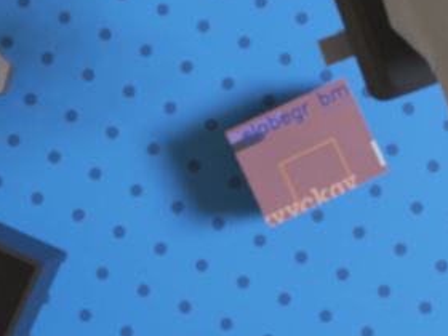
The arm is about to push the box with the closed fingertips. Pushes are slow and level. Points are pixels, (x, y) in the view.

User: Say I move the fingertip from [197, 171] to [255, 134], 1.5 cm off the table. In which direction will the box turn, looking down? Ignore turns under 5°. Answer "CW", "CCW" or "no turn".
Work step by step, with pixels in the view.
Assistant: In the view, it goes mostly right.
The center of mass is at [306, 150].
The push's line passes above the center of mass.
Pushing right, above the center of mass, turns it clockwise.
Answer: CW
